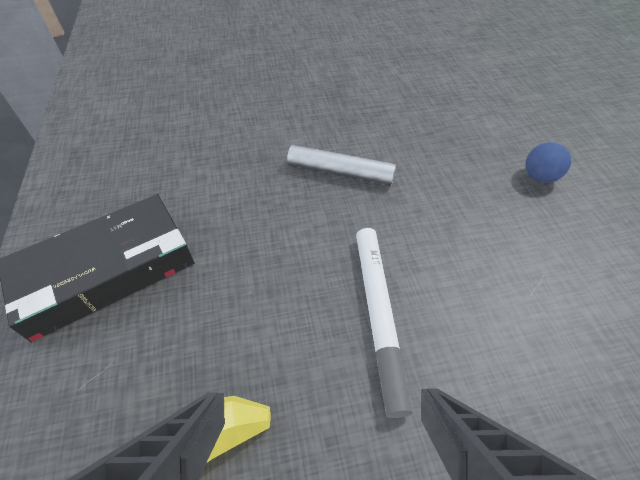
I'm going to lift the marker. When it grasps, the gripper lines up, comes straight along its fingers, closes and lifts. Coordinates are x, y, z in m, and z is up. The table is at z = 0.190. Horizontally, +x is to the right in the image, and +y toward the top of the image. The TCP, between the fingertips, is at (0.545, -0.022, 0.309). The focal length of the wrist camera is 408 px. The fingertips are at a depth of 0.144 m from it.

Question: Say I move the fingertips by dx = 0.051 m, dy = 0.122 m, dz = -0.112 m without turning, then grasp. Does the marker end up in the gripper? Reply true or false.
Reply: true
